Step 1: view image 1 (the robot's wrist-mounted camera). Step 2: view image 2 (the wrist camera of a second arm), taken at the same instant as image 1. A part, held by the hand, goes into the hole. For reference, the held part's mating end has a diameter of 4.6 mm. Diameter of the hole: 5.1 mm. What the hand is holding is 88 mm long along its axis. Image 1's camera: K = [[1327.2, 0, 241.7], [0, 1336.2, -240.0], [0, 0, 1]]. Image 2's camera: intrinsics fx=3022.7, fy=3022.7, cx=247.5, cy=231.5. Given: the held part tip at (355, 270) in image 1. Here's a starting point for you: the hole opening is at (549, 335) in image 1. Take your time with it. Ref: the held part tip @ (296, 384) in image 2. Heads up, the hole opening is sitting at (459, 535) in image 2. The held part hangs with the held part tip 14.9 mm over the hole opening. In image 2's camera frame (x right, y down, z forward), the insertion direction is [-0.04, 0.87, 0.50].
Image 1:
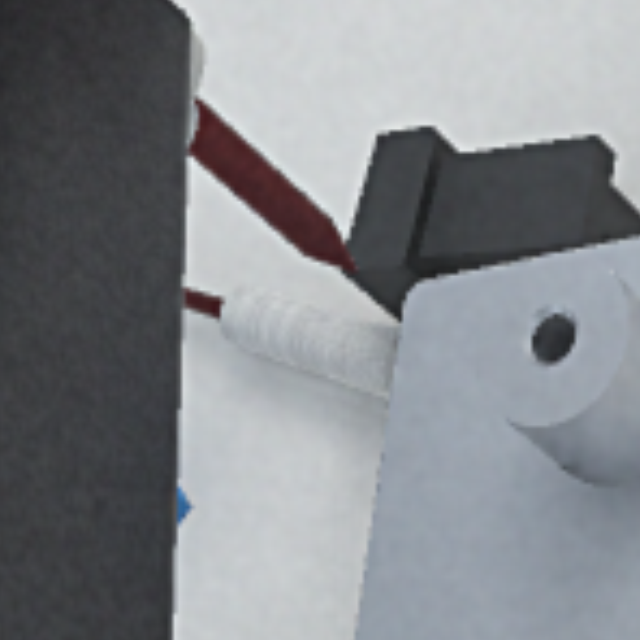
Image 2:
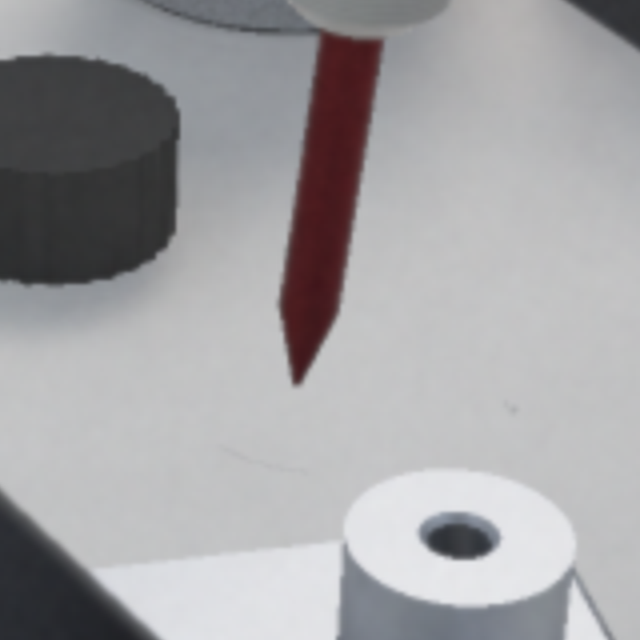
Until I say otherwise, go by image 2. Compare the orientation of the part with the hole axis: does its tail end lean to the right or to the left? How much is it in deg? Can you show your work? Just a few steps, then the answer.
Tip at (296, 384)
20 mm back along its center line: (333, 153)
If it were straight, that would be at (309, 149)
The difference has a component of 24.4 px to the right
At about 13.99 px/mm, that's 24.4 / 13.99 = 1.7 mm
Its tail end leans asin(1.7 / 20) = 5° that way, so its tip points to the left
Answer: Right, 5°

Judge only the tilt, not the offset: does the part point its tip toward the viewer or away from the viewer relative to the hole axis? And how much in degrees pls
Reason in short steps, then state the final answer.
Tip at (296, 384)
20 mm back along its center line: (333, 153)
If it were straight, that would be at (309, 149)
The difference has a component of 1.6 px toward the viewer
At about 6.66 px/mm, that's 1.6 / 6.66 = 0.2 mm
Its tail end leans asin(0.2 / 20) = 1° that way, so its tip points away from the viewer
Answer: Away, 1°

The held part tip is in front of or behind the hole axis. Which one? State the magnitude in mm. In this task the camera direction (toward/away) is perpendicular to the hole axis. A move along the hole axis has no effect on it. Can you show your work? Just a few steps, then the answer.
Image 2: tip at (296, 384), hole at (459, 535)
Image 1: tip at (355, 270), hole at (549, 335)
Let g be the gap along the axis, d the offset away from image 2's camera, and s the offset to the right in image 2
s ≈ -13.2 mm
In image 2 it looks 10.1 mm out along the axis: 0.82 g + 0.58 d + 0.02 s = 10.1
In image 1 it looks 8.2 mm across the axis (down is positive): -0.91 d - 0.41 s = 8.2
Solving: g = 14.8 mm, d = -3.1 mm
Answer: In front, 3.1 mm
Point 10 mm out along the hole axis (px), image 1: (491, 283)
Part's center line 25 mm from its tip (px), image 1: (207, 137)
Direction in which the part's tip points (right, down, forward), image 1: [0.59, 0.67, 0.45]
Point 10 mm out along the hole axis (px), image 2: (469, 428)
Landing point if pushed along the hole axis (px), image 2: (288, 546)
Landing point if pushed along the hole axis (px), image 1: (440, 343)

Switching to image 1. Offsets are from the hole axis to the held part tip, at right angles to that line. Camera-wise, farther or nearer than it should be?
Farther

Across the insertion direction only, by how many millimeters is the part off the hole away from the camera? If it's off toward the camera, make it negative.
+11.1 mm

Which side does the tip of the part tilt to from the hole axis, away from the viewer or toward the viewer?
Away

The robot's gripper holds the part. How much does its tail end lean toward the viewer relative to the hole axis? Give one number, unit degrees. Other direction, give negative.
5
